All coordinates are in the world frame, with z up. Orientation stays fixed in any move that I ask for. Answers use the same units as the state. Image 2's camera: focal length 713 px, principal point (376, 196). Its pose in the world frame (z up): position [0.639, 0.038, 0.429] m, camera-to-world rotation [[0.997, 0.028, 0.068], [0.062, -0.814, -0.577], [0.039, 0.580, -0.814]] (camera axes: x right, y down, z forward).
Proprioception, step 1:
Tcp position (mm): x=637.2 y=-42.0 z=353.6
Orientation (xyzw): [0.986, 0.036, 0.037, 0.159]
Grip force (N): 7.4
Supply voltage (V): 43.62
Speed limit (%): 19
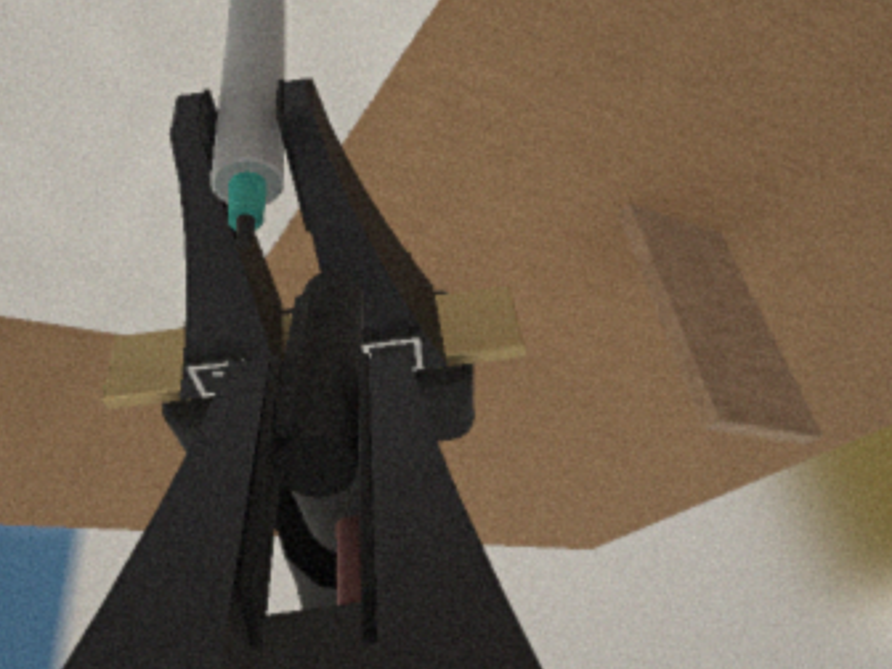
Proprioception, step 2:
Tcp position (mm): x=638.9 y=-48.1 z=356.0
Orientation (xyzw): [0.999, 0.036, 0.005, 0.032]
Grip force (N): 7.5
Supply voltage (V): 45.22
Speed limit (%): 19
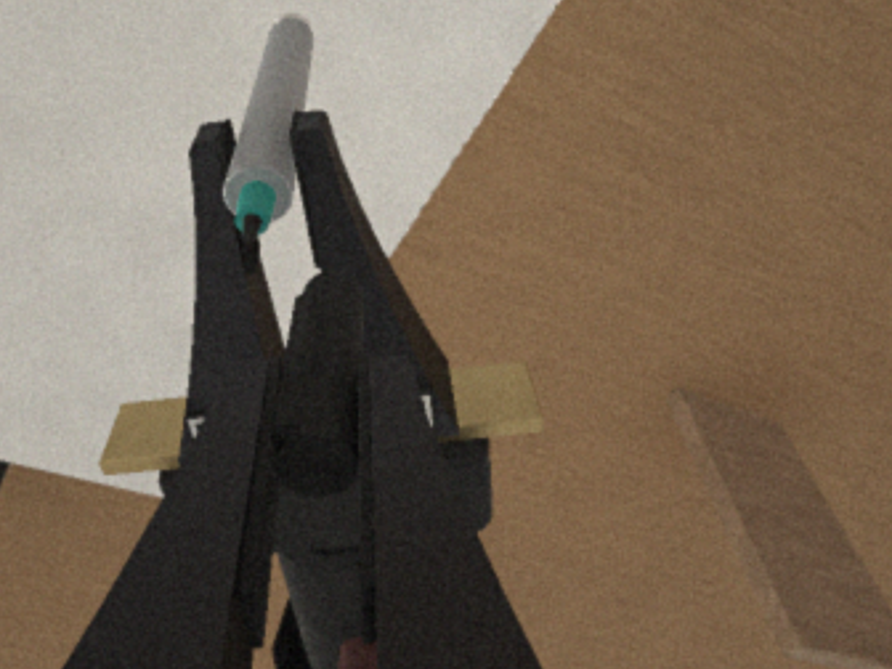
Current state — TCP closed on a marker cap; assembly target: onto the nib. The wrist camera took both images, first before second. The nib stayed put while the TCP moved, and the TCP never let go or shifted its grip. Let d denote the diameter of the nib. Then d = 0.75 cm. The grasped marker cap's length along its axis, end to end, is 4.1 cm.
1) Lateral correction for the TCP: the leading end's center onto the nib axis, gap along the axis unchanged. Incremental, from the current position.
x=-16.1 y=8.1 z=-0.7
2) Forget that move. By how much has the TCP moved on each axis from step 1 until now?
x=1.7 y=-6.1 z=2.4
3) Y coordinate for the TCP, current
-48.1 mm
